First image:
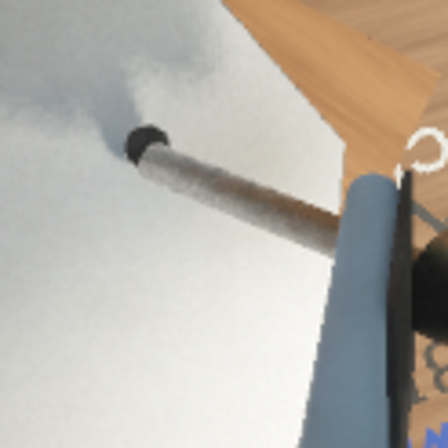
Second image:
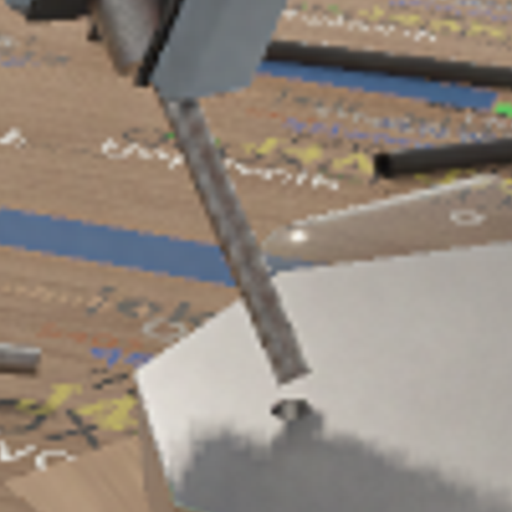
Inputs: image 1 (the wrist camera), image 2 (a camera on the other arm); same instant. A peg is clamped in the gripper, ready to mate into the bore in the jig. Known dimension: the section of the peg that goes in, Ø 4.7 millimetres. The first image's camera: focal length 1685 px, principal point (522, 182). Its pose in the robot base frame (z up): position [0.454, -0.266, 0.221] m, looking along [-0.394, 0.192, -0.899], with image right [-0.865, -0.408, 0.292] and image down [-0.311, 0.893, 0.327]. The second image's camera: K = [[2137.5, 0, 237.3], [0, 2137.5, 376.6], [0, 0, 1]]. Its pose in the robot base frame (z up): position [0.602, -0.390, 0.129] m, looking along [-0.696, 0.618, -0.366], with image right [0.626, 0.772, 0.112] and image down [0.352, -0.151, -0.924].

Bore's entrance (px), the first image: (147, 147)
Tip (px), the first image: (154, 162)
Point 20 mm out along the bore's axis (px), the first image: (181, 170)
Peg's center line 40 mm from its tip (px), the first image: (405, 265)
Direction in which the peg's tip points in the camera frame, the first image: [-0.78, -0.28, 0.55]
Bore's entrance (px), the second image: (291, 409)
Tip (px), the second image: (294, 379)
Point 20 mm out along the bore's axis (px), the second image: (284, 270)
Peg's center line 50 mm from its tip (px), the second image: (145, 23)
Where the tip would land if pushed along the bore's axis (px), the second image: (296, 404)
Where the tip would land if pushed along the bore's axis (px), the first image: (148, 158)

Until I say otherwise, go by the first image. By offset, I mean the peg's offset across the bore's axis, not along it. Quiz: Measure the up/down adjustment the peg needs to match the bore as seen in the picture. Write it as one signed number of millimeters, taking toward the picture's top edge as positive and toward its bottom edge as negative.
+1.3 mm

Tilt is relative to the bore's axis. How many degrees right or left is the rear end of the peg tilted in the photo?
30° right.

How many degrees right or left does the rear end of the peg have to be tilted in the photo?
30° left.

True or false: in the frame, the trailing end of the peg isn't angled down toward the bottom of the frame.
False

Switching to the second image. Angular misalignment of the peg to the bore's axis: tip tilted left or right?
Right

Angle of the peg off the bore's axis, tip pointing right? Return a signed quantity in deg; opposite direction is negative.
20
